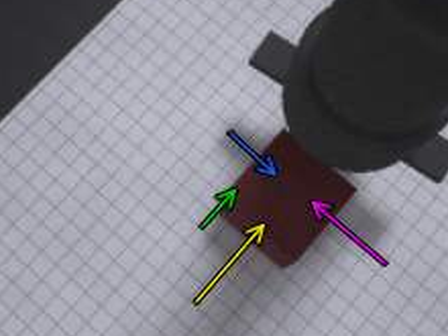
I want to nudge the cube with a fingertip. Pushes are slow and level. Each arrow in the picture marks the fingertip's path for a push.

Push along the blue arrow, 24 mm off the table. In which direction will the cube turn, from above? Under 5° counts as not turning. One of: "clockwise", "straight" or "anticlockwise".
clockwise
